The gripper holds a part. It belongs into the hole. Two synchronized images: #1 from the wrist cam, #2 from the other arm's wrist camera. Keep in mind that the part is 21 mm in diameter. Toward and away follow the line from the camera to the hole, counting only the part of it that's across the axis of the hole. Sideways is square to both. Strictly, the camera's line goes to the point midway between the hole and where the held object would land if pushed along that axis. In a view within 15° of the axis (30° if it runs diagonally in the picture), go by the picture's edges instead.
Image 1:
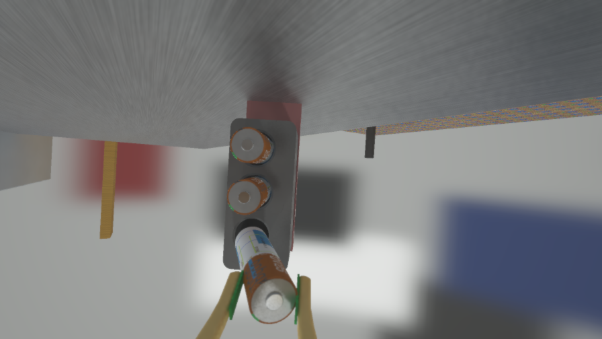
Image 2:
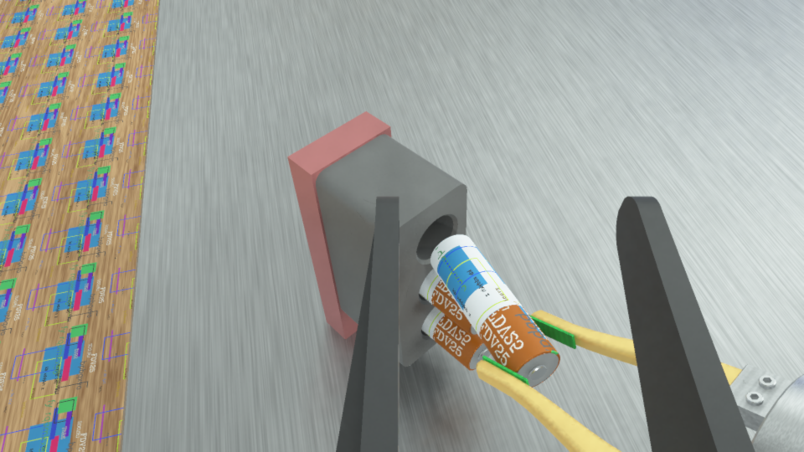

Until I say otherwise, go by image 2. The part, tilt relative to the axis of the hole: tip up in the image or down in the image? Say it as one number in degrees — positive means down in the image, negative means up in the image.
-14
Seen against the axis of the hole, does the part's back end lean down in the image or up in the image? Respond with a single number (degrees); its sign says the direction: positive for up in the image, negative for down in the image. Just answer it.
-14
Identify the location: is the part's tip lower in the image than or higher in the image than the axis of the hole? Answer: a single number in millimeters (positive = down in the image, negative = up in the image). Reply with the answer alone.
1.1
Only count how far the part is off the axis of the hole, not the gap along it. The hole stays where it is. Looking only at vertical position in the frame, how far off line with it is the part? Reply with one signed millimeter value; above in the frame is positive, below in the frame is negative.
-1.1 mm
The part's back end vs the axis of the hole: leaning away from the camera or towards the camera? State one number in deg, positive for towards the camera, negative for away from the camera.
14
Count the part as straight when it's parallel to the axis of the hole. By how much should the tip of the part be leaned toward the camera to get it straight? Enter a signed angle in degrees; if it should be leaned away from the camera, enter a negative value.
14°
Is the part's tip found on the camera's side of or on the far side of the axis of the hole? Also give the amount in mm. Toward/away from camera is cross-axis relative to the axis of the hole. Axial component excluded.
camera's side, 2.1 mm
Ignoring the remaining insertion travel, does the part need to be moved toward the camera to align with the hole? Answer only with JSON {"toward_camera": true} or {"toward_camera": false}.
{"toward_camera": false}
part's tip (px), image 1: (251, 241)
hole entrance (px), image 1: (251, 235)
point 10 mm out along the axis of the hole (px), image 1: (248, 239)
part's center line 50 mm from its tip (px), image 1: (265, 277)
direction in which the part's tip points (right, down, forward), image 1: [-0.31, -0.09, 0.95]
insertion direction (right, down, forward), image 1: [0.01, -0.01, 1.00]
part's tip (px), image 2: (451, 252)
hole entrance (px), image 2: (437, 239)
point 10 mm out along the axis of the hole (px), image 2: (453, 251)
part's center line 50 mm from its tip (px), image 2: (508, 332)
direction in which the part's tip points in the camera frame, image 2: [-0.40, -0.60, 0.69]
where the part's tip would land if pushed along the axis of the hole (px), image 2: (434, 240)
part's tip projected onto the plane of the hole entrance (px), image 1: (254, 237)
